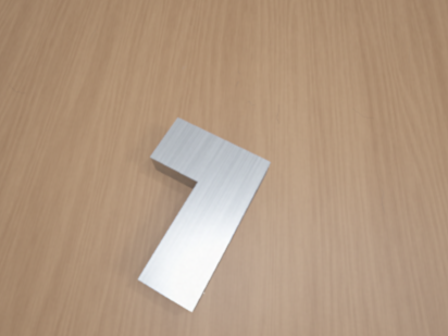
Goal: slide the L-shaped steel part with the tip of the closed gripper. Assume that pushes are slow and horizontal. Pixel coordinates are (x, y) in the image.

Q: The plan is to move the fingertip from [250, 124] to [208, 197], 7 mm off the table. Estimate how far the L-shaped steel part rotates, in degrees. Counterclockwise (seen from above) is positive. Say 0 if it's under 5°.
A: 0

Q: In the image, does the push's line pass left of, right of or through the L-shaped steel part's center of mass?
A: Through it

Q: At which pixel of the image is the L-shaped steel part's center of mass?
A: [204, 202]

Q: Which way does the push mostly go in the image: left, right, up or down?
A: down
